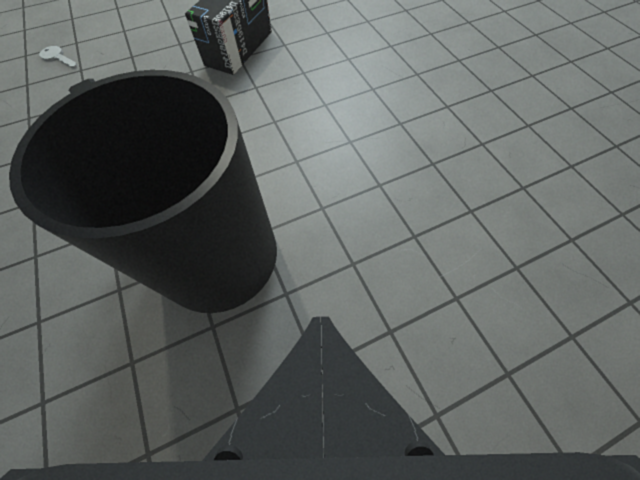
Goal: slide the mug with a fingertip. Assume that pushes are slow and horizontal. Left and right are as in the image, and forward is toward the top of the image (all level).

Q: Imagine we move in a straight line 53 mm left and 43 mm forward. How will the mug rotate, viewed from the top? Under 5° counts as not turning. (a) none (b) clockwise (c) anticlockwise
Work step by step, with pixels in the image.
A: The push goes from (321, 326) to (217, 241).
In the image, it goes mostly left.
The center of mass is at (186, 213).
The push's line passes through the center of mass.
Pushing left, through the center of mass, slides it with almost no turn.
Answer: a

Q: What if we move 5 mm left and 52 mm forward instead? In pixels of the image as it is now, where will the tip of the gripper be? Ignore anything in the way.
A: (312, 226)

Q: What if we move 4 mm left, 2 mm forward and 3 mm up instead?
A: (311, 320)
